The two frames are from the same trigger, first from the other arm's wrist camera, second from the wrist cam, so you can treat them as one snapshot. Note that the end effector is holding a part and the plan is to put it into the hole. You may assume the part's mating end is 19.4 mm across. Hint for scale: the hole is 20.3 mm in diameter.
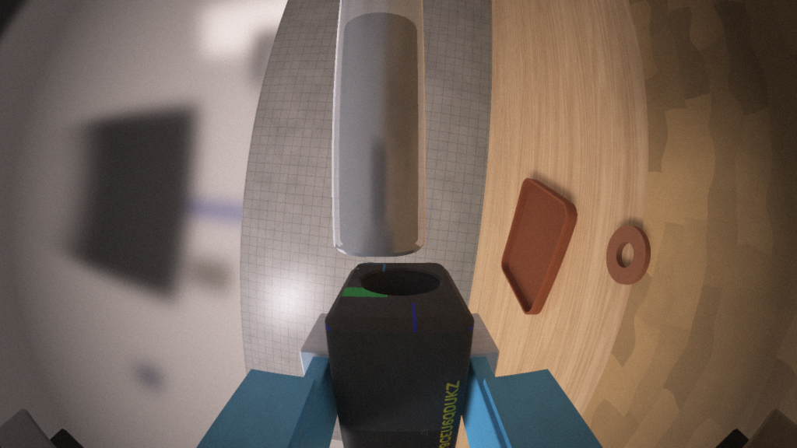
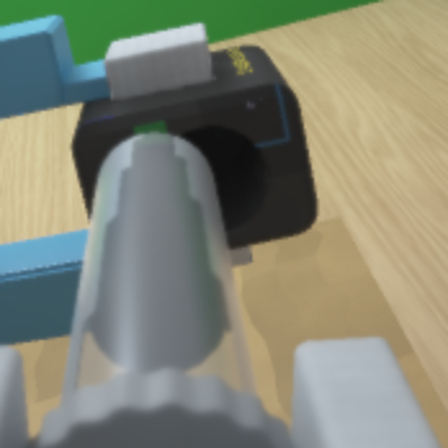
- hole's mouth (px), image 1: [400, 279]
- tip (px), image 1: [379, 247]
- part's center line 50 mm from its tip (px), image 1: [380, 27]
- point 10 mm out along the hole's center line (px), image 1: [400, 241]
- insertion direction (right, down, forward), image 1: [0.00, 0.99, 0.13]
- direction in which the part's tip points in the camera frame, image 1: [0.00, 0.99, 0.13]
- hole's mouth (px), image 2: [212, 181]
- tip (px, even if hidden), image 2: [155, 187]
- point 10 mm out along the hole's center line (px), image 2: [216, 200]
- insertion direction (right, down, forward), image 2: [-0.03, -0.16, 0.99]
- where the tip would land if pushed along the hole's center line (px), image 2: [155, 168]
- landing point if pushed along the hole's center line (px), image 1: [379, 293]
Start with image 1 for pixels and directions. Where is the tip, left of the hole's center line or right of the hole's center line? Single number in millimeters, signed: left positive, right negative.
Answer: 5
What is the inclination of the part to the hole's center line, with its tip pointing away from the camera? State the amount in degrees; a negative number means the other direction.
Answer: 0
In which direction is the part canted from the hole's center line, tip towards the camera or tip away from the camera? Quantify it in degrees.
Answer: 0°
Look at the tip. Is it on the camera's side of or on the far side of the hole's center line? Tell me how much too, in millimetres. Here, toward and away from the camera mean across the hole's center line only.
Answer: camera's side, 9 mm
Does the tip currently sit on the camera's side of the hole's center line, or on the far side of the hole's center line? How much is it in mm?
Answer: camera's side, 9 mm
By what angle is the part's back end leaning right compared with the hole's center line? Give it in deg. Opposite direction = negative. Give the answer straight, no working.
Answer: 0
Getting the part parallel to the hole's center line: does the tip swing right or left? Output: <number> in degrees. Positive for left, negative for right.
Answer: 0
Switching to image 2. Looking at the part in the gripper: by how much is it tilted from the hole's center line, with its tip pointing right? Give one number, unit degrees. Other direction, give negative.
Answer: 0
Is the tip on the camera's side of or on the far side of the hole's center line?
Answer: camera's side
